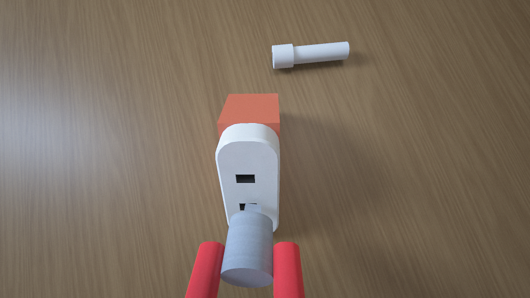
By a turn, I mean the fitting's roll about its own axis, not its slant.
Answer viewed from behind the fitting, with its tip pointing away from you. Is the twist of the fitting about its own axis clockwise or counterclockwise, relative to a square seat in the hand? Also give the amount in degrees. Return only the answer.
clockwise, 11°
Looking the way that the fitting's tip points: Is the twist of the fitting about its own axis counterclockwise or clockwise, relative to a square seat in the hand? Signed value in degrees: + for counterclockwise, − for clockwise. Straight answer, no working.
-11
